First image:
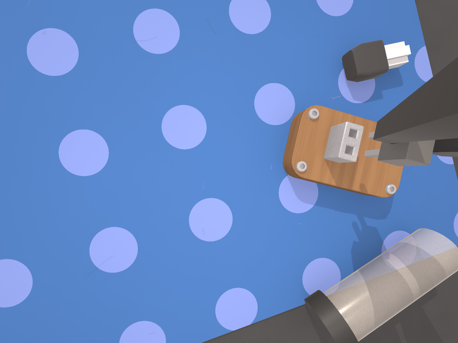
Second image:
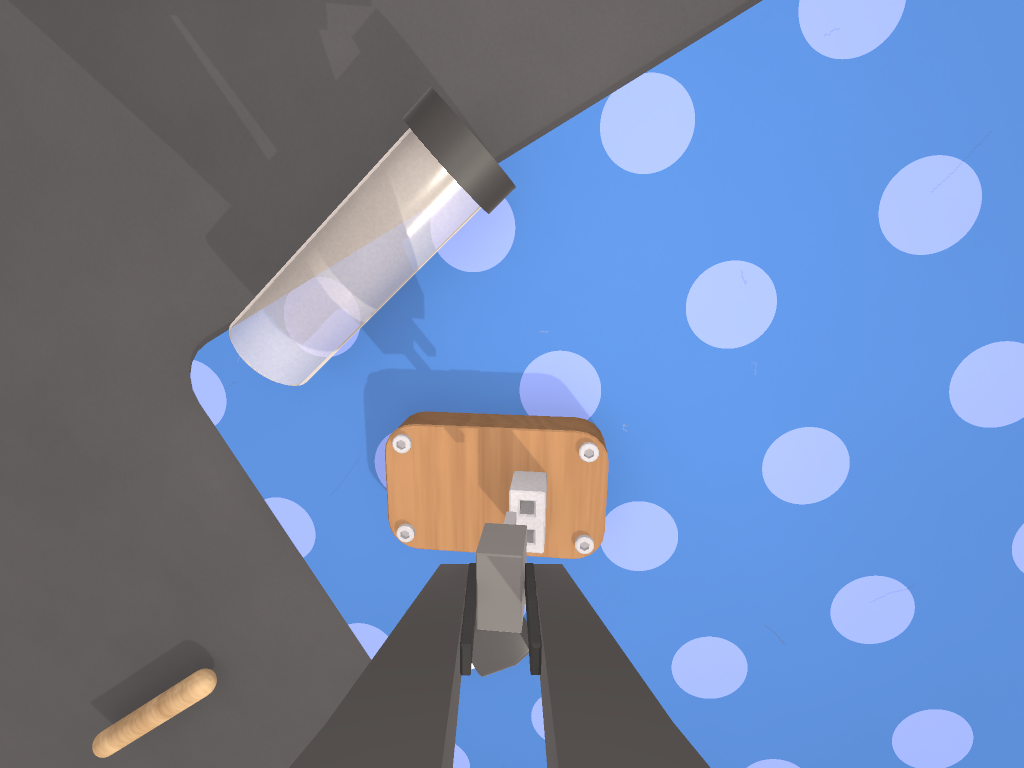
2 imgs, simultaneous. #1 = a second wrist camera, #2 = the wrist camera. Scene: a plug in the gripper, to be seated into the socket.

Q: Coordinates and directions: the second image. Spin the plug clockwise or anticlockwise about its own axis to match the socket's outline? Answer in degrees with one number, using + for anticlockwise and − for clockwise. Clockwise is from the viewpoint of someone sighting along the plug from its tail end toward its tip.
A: 0
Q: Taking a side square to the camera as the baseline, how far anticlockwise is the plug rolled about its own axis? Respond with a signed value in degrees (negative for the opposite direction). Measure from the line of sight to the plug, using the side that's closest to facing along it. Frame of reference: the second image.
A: 10
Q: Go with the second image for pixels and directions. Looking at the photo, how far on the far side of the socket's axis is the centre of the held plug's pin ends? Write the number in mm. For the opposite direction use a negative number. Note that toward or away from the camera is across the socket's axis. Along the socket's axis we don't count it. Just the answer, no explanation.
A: -1.2
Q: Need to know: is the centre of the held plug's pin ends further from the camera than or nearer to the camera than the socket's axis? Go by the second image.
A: Nearer
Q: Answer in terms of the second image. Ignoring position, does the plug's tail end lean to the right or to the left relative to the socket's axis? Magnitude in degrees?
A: 0 degrees
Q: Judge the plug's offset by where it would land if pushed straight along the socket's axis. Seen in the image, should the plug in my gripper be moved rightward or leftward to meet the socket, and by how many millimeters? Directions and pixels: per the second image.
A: Rightward, 3.3 mm
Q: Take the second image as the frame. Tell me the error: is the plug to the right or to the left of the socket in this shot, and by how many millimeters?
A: To the left, 3.3 millimeters
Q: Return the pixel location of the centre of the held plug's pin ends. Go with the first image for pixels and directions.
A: [369, 144]
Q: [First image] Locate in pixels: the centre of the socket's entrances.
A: [351, 141]
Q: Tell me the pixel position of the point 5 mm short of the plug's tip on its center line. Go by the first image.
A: [378, 143]
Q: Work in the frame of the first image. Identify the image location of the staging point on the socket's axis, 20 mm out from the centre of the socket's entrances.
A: [387, 134]
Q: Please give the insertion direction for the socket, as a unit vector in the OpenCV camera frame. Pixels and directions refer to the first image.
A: [-0.13, -0.01, 0.99]
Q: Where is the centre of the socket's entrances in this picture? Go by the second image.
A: [526, 522]
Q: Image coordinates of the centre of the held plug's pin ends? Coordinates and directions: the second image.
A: [511, 531]
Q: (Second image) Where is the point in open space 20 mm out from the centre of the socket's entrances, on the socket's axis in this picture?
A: [519, 569]
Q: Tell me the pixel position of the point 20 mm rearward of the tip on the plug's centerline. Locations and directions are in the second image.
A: [501, 582]
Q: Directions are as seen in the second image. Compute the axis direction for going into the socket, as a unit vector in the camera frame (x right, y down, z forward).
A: [0.10, -0.23, 0.97]
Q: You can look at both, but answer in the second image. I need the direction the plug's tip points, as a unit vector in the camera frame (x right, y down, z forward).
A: [0.10, -0.23, 0.97]
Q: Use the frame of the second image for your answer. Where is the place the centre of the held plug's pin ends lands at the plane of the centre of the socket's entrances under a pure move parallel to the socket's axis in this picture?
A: [514, 516]
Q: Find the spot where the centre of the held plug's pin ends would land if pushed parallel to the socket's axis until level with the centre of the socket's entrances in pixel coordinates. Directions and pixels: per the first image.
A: [357, 146]
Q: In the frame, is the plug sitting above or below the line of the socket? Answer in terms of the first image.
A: Below
